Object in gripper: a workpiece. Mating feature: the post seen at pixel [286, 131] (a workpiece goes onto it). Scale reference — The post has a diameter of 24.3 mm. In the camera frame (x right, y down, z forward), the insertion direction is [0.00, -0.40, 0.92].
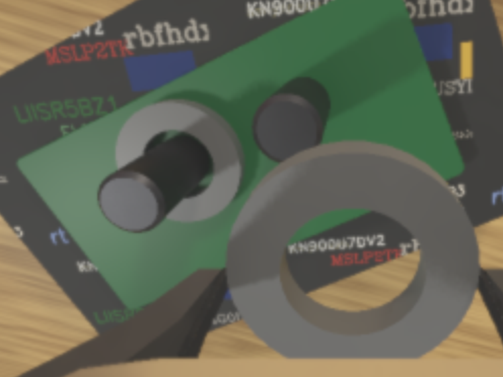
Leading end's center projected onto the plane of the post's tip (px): (352, 185)
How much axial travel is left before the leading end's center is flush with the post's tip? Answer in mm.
Hard to tell from nearly end-on: roughly 45 to 62 mm. A side view would help.
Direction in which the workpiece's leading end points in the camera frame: [0.00, -0.40, 0.91]
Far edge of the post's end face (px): (281, 159)
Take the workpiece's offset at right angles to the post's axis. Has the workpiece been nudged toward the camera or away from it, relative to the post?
Away from it
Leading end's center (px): (352, 255)
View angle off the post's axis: 15 degrees
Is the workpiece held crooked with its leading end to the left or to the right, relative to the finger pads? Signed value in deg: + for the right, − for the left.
0
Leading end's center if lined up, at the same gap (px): (255, 181)
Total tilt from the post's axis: 0 degrees
